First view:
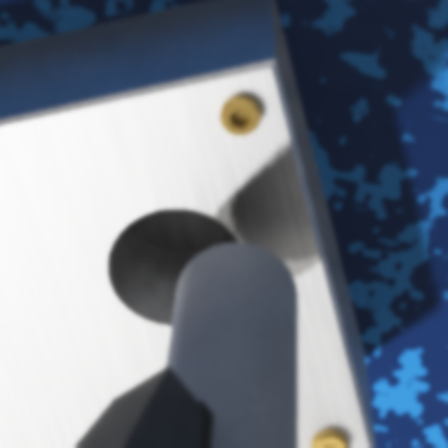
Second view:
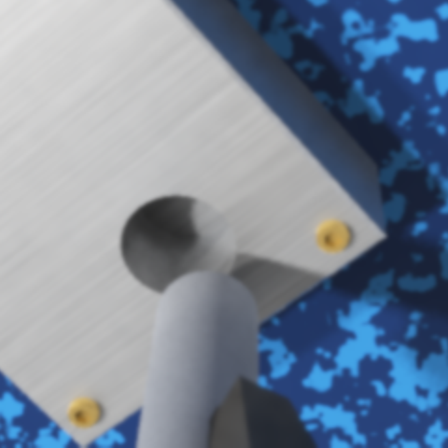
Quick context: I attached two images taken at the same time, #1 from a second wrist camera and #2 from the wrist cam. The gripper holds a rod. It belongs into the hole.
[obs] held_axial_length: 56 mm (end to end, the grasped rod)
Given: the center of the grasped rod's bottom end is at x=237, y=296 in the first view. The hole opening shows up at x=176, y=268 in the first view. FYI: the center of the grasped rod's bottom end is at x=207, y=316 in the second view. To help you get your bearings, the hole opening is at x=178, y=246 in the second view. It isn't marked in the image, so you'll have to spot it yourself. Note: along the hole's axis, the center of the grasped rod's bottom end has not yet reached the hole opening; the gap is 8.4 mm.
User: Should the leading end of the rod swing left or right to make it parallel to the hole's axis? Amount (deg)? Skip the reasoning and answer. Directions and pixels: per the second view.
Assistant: 1 degree right

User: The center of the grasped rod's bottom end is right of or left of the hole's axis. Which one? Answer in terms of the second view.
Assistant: right

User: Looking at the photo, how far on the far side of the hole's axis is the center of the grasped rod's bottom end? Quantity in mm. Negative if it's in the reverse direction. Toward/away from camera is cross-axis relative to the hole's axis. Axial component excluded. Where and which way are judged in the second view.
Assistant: 5.2

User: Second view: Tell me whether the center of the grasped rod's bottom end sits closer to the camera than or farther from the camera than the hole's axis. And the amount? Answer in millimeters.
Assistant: 5.2 mm farther

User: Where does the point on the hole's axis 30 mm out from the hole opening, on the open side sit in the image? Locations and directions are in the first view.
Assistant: x=163, y=435

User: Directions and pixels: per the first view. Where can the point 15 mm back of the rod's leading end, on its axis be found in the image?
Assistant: x=231, y=373

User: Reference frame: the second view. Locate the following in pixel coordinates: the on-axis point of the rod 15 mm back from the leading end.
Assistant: x=202, y=379

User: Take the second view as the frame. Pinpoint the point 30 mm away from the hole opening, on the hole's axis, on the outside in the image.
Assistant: x=154, y=378

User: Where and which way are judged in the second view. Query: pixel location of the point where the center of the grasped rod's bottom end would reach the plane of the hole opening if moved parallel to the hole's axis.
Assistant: x=211, y=282

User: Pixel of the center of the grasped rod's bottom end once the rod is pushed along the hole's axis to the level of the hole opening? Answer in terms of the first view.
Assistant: x=237, y=256

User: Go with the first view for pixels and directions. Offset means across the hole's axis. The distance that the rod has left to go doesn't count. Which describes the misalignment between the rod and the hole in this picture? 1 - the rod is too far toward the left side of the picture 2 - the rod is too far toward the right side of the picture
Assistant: 2

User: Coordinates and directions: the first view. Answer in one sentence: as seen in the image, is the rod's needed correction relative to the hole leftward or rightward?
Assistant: Its needed correction is leftward.

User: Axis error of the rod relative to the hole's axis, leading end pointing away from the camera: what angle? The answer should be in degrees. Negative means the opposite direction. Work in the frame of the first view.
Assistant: 3
